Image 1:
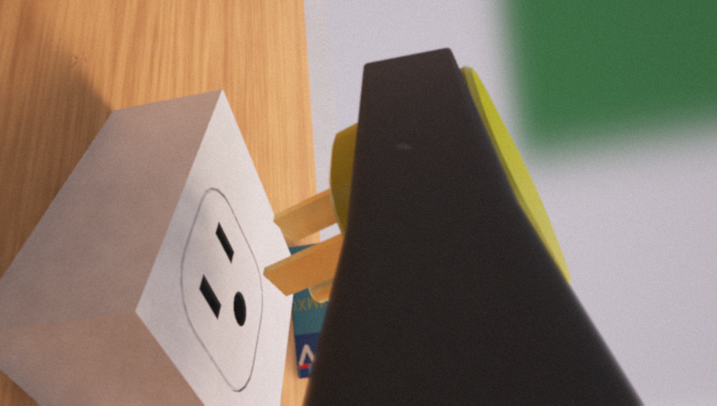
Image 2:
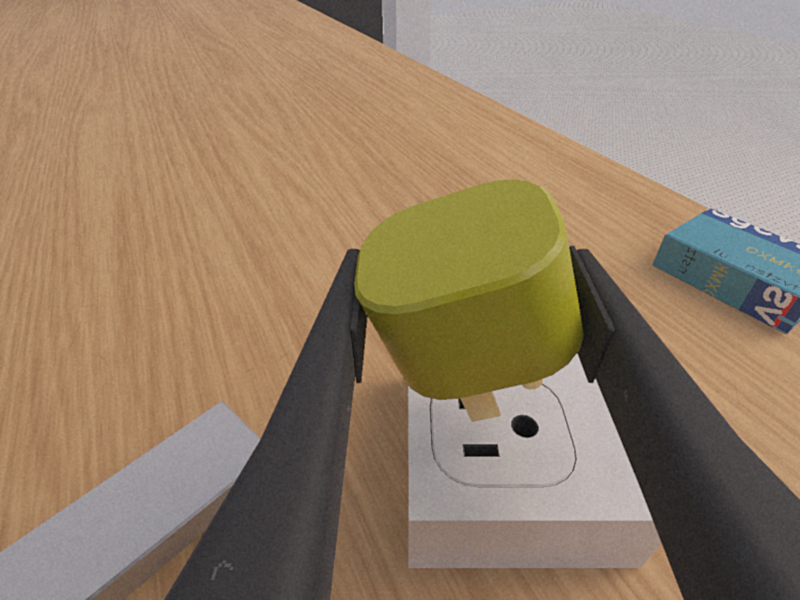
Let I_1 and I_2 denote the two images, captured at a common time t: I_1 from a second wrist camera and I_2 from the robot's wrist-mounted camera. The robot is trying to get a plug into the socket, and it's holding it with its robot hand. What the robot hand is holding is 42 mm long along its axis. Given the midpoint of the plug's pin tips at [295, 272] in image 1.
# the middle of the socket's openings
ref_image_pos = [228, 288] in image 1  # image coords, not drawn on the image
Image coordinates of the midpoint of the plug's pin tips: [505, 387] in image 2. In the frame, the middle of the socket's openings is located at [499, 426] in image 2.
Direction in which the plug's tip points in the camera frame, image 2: [0.34, 0.71, 0.61]
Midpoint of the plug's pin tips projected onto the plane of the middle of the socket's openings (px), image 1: [230, 281]
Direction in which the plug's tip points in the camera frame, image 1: [-0.85, 0.40, 0.35]
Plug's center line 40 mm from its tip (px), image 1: [509, 179]
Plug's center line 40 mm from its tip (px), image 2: [454, 246]
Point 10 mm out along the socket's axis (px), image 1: [282, 280]
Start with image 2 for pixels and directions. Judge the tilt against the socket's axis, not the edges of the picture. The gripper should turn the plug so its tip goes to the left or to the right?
So the tip goes to the left.
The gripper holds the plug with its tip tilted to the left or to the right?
The tip is tilted to the right.
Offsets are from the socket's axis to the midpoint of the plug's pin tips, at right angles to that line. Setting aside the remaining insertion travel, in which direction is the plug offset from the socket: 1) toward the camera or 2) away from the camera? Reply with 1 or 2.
2
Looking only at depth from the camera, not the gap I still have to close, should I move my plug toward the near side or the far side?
Toward the near side.
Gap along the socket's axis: 12 mm
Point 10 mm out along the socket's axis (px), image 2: [505, 399]
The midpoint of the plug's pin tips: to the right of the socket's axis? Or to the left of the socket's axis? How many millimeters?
Left, 1 mm
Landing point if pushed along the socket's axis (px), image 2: [498, 421]
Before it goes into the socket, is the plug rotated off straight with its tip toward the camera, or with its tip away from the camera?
It's rotated with its tip away from the camera.
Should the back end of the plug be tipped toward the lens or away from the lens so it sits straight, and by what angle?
Away from the lens, 7.1°
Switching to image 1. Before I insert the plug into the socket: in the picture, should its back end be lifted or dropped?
Dropped
